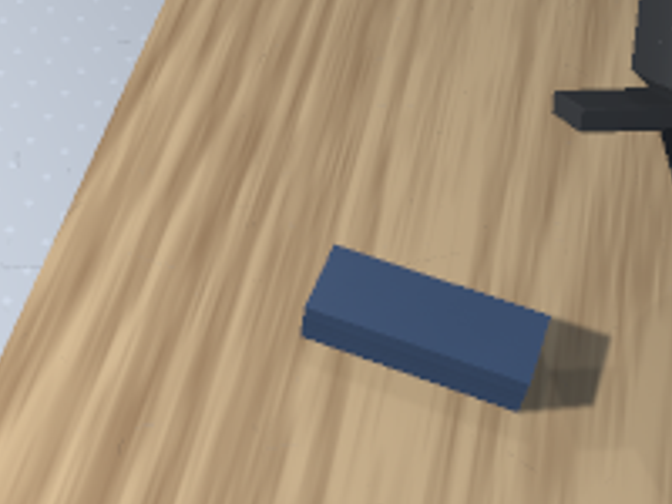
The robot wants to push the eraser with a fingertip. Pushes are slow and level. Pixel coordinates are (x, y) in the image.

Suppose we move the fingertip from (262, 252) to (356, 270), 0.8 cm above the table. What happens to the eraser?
It slides, and turns clockwise by about 10° (seen from above).

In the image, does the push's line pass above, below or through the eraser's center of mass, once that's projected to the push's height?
Above it

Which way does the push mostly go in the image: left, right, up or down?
right
